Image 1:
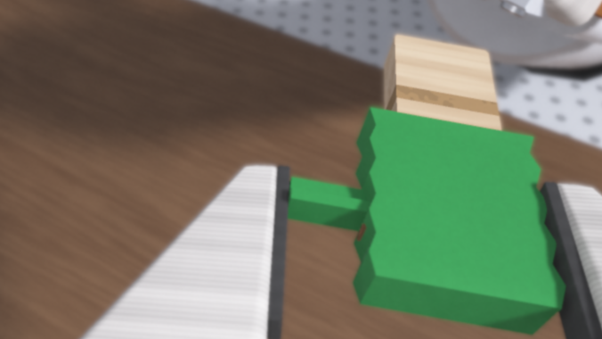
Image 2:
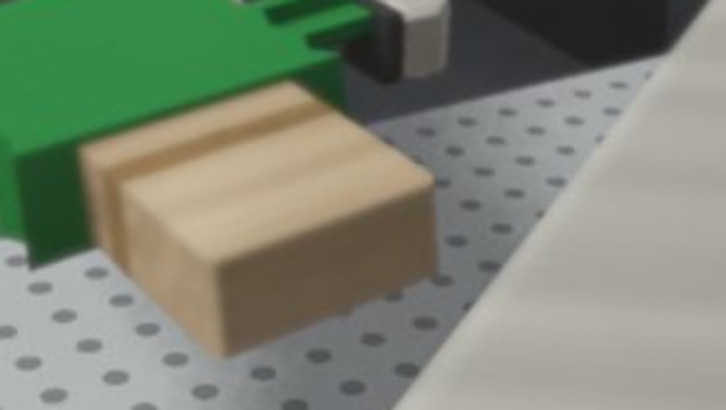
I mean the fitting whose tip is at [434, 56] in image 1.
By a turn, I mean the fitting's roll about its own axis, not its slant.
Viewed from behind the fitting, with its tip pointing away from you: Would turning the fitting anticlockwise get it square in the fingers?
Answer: Yes

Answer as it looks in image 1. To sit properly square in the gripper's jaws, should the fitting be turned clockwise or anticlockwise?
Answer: Anticlockwise

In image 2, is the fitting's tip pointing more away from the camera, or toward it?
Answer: Toward

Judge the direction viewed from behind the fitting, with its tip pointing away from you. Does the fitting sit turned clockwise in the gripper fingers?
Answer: Yes
